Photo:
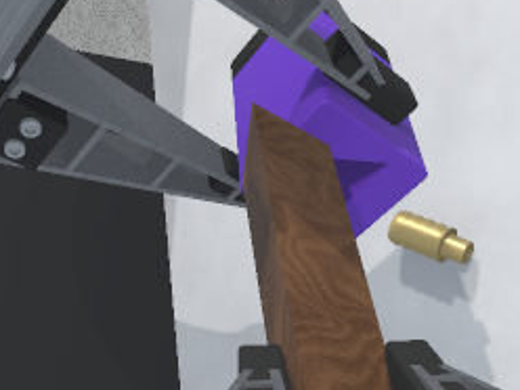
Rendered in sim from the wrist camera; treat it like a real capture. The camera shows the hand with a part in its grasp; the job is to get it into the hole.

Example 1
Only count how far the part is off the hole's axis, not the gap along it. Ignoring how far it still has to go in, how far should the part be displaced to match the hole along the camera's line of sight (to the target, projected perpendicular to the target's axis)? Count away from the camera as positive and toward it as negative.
+18.3 mm

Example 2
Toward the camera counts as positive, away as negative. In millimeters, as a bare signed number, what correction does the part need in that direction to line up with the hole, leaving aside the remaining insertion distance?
-18.3

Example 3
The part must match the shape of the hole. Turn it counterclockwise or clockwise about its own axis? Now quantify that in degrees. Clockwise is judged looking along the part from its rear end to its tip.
27 degrees counterclockwise

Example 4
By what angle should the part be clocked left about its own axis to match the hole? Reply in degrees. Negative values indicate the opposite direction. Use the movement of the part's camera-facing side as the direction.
27

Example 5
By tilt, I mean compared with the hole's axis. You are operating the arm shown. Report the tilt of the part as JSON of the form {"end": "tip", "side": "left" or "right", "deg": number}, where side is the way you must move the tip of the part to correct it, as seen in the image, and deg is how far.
{"end": "tip", "side": "right", "deg": 2}

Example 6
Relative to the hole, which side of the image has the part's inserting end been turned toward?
Left

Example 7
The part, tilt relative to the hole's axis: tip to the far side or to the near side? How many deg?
2 degrees to the near side

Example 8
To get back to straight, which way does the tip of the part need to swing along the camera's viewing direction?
Away from the camera
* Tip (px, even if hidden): [274, 142]
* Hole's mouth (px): [333, 182]
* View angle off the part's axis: 38 degrees

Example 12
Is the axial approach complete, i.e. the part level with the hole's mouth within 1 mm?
Yes
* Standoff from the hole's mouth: 0.8 mm
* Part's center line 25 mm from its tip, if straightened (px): [282, 200]
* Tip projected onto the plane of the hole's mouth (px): [274, 140]
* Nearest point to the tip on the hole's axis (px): [334, 184]
